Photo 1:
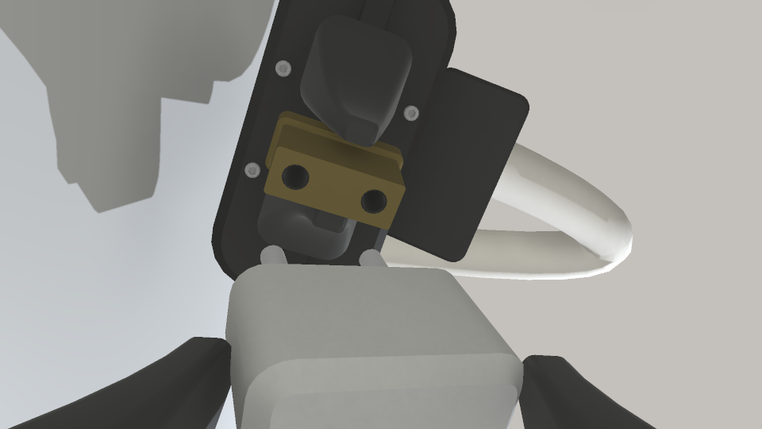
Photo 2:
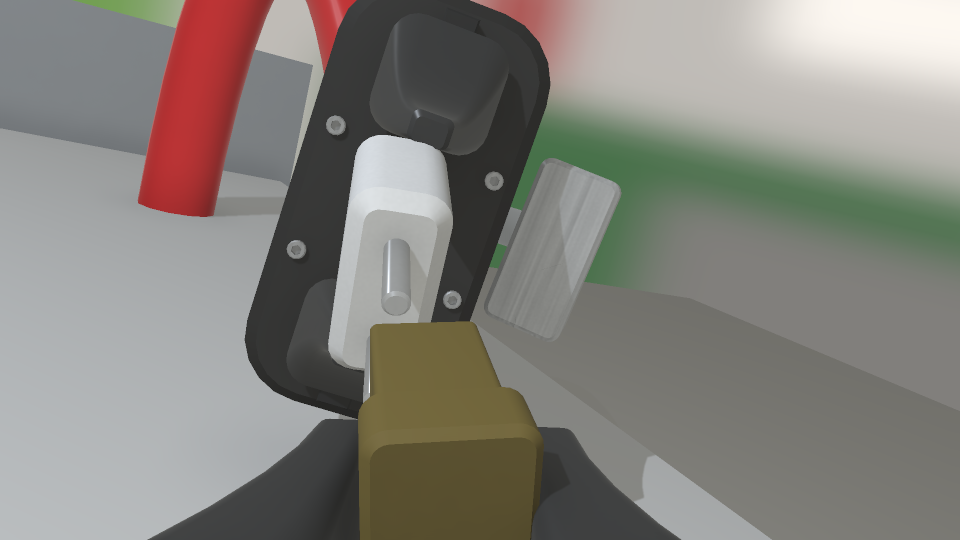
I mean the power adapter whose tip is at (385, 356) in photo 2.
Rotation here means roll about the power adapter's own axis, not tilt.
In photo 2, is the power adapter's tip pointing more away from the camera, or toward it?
toward

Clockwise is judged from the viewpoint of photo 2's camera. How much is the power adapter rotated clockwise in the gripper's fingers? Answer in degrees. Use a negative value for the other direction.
-10
